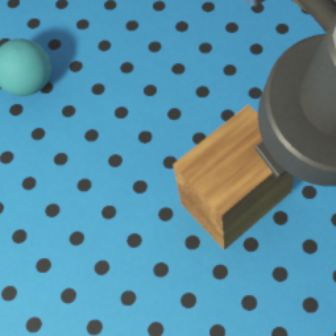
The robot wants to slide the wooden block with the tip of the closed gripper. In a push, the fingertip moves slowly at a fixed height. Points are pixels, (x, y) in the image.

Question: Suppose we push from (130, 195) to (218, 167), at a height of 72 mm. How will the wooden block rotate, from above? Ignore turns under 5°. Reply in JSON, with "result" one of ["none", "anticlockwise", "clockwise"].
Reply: {"result": "none"}
